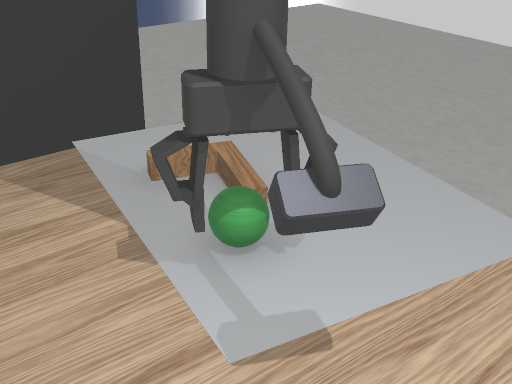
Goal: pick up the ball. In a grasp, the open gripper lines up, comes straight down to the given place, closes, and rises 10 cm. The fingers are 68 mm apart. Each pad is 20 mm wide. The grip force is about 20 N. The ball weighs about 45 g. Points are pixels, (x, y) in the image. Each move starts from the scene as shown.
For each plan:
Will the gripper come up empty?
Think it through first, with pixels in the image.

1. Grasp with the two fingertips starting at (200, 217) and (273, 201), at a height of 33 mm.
Way in: clear.
The fingers overlap it by 20 mm from their tips.
Width at the pads: 50 mm
Once gripped, the pads press on it about 10° from head-on.
Weight: about 45 g
Center of mass: (238, 216), 2 mm horizontally from the middle of where it's gripped
The pads can hold that.
Answer: No

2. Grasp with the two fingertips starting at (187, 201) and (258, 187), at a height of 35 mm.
Way in: clear.
The fingers overlap it by 10 mm from their tips.
They meet a corner or a slope.
That's too steep for friction to hold.
Answer: Yes
